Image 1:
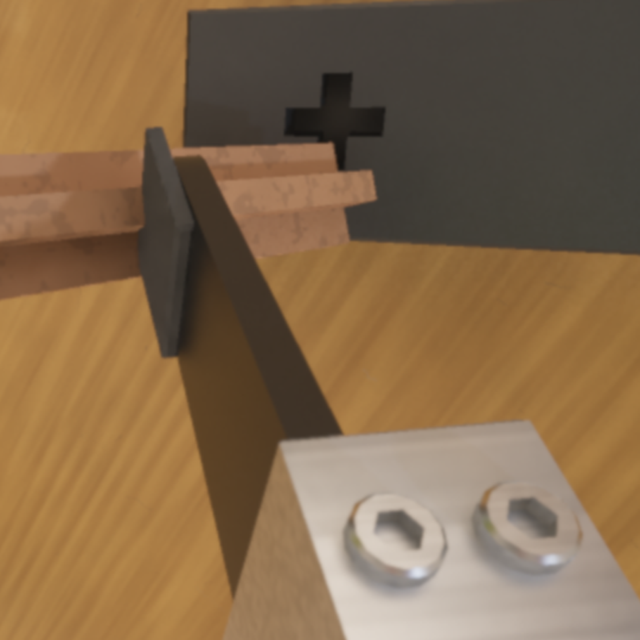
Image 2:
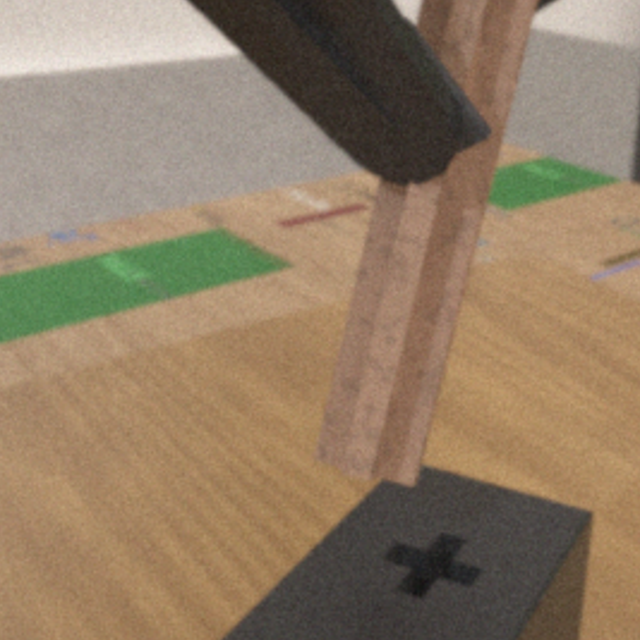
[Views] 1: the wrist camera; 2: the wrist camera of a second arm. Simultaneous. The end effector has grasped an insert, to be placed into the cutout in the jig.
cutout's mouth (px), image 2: (432, 564)
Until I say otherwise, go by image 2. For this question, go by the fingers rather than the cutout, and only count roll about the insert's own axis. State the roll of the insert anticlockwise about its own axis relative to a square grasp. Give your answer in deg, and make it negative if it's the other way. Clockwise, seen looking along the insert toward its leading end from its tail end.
+9.4
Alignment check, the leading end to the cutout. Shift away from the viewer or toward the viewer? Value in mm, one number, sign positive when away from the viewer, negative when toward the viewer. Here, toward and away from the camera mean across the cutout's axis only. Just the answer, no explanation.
-5.1
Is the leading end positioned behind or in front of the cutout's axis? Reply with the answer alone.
behind
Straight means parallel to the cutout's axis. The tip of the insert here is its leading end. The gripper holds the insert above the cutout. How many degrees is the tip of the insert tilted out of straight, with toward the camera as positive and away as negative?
+26.5°
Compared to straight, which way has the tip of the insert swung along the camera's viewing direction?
Toward the camera
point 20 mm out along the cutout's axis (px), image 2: (429, 465)
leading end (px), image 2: (366, 471)
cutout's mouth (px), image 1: (333, 122)
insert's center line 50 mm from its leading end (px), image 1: (97, 219)
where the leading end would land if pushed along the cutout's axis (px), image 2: (372, 548)
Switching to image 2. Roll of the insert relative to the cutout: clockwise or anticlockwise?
anticlockwise
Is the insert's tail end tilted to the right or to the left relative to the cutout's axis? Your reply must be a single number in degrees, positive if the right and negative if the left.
+16.7
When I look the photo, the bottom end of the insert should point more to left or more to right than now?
right
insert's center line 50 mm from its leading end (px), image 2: (442, 155)
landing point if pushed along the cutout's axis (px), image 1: (332, 186)
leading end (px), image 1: (328, 196)
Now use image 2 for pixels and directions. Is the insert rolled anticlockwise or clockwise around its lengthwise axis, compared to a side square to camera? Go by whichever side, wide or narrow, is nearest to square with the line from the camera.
clockwise
